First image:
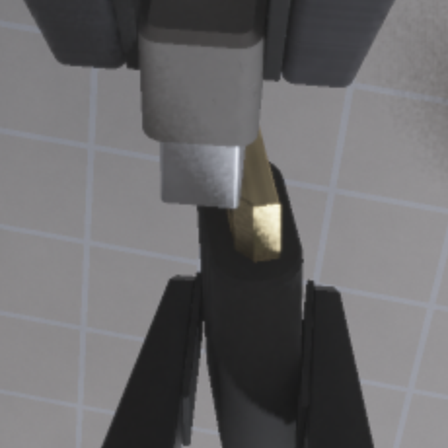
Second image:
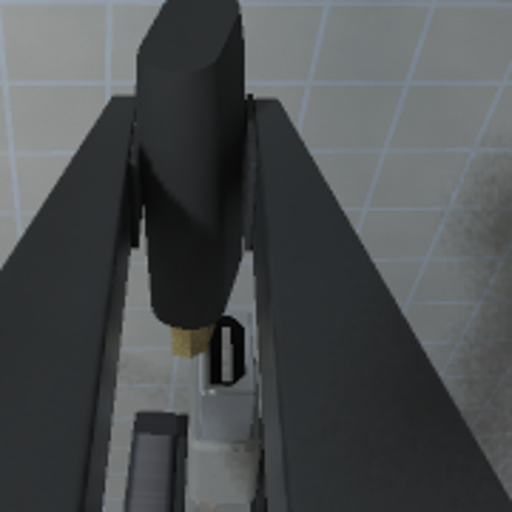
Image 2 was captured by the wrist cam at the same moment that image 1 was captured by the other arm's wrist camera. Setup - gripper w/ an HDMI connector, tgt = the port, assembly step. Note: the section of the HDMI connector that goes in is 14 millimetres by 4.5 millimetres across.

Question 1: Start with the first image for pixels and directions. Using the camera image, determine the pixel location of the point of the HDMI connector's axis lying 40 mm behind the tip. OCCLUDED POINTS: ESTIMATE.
(251, 378)
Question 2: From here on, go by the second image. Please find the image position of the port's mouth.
(226, 349)
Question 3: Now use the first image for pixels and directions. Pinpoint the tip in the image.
(246, 158)
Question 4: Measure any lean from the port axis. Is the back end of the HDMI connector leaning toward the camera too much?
Yes
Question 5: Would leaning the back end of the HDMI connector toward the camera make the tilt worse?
Yes
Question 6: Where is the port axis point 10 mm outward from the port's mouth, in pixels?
(207, 206)
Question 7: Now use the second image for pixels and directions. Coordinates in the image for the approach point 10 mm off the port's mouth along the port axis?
(229, 298)
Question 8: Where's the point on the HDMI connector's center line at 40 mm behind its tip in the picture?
(192, 94)
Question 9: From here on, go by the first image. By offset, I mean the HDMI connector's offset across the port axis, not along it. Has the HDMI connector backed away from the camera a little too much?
Yes
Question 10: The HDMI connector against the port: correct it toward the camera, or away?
toward the camera
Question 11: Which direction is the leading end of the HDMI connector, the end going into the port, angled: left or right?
left
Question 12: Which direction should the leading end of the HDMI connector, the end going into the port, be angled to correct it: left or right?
right
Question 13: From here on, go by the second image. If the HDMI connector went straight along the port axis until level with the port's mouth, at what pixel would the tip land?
(199, 340)
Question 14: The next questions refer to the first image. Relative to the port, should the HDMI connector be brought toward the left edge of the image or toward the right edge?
It should be brought toward the left edge.
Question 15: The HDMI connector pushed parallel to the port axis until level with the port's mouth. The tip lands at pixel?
(247, 136)
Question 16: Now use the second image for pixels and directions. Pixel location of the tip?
(200, 324)
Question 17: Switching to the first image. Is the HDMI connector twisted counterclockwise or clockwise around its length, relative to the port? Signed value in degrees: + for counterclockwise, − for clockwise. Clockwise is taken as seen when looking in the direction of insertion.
-13.7
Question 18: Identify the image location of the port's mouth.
(207, 144)
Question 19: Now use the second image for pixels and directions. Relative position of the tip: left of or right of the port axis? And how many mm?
left, 4.1 mm
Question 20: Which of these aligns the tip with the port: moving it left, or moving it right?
right
